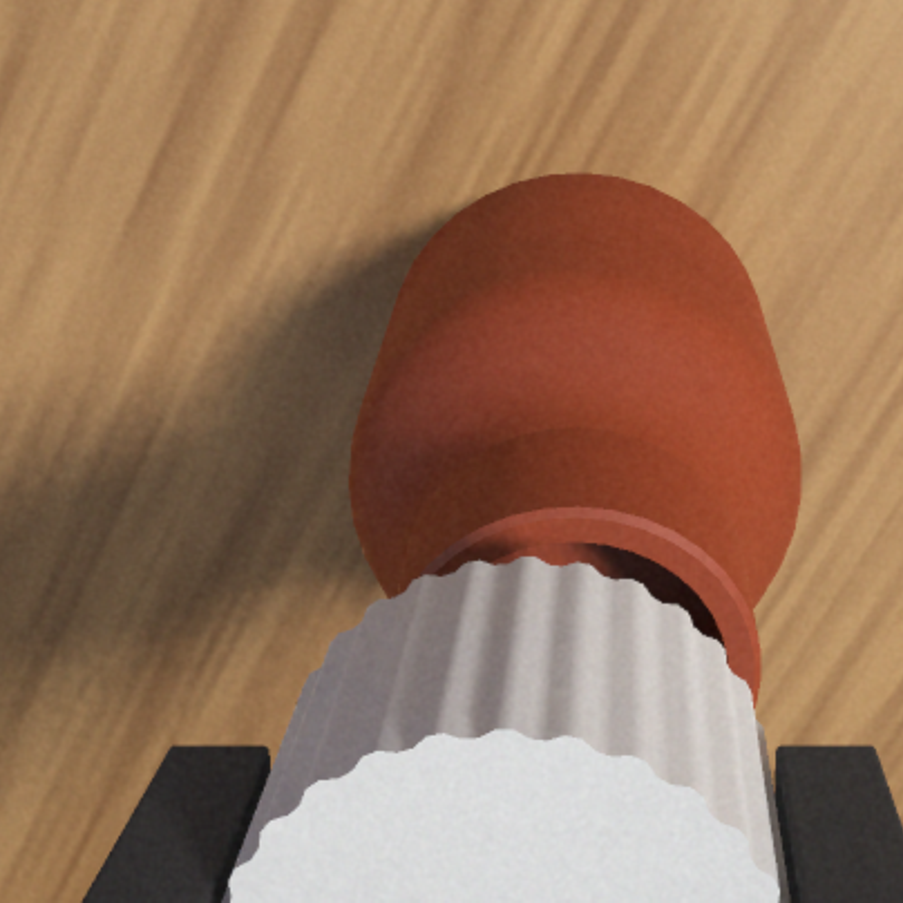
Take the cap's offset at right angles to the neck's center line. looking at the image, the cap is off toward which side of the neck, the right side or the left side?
the left side

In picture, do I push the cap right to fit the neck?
Yes

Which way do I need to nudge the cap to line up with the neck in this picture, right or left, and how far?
Right, 4 mm

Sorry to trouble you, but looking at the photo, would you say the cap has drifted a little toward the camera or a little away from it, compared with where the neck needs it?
away

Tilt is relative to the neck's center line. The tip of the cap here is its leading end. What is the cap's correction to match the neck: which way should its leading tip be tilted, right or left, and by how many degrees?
Left, 1.6 degrees

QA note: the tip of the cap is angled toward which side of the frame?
Right

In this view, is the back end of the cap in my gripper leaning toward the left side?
Yes

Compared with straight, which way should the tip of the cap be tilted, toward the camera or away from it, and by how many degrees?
Toward the camera, 3.8°
